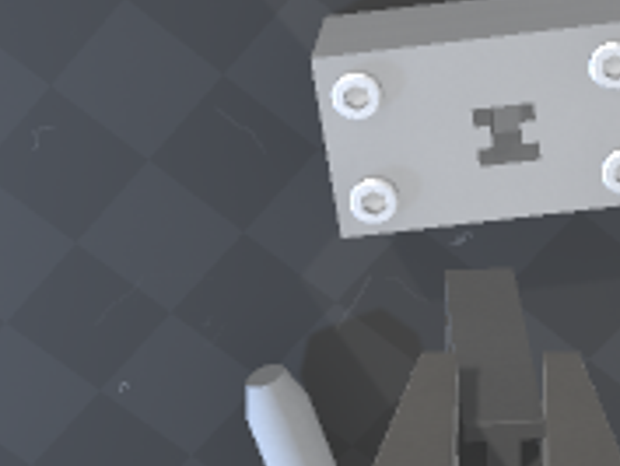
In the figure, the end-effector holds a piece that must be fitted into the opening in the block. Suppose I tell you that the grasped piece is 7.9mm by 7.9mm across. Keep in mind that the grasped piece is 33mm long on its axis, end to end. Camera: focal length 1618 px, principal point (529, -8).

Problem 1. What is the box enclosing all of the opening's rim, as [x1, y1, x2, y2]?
[472, 103, 539, 166]
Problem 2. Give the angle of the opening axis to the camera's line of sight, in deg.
23 degrees
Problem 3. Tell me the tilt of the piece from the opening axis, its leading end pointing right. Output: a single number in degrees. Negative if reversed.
-5
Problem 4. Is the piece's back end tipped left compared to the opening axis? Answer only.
no
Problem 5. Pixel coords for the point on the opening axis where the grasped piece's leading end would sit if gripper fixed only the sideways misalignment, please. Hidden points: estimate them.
(506, 250)
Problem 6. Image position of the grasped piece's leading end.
(478, 299)
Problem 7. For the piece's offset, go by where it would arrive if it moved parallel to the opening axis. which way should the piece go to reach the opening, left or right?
right
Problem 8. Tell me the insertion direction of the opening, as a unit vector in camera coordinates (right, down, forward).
[-0.01, -0.30, 0.95]
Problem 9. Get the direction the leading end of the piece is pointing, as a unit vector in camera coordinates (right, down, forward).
[-0.10, -0.28, 0.95]
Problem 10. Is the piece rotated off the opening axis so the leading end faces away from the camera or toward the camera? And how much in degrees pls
away, 1 degree
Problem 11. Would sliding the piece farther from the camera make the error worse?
Yes
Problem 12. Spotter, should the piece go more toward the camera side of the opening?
Yes
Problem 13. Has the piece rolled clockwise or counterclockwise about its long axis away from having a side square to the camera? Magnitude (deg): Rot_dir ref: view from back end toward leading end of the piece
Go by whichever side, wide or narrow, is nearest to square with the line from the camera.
clockwise, 8 degrees
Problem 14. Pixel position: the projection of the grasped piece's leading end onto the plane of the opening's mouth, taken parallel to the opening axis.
(482, 177)
